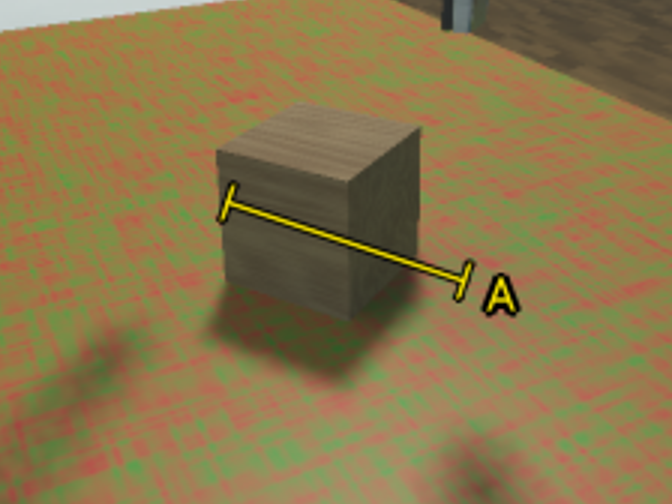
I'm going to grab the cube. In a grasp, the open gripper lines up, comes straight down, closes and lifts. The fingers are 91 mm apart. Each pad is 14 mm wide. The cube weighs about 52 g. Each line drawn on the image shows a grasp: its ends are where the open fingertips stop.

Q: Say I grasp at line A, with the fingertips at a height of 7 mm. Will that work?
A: Yes.
